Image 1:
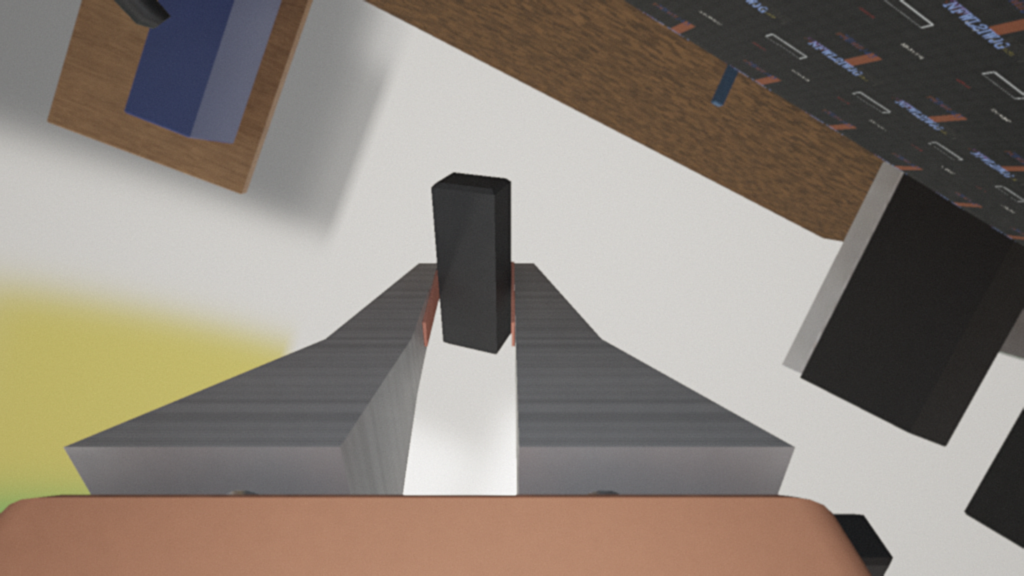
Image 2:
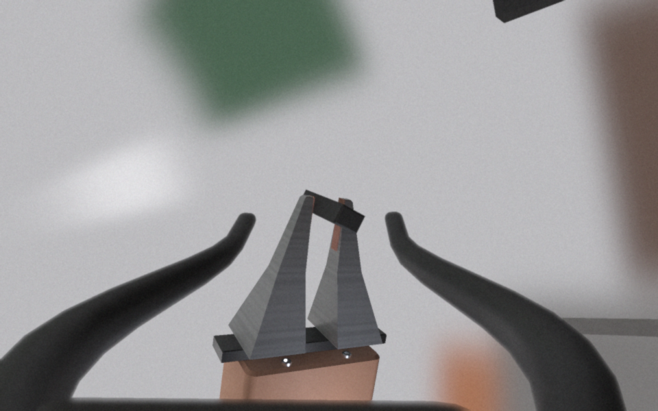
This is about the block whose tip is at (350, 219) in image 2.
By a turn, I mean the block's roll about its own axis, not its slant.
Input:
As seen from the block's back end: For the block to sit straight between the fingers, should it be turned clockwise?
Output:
Yes
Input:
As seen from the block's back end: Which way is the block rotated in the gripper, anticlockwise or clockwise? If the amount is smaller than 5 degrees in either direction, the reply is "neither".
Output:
Anticlockwise
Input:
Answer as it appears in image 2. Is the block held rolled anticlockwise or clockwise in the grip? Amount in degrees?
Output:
Clockwise, 21 degrees
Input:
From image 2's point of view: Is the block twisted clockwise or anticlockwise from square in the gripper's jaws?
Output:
Clockwise
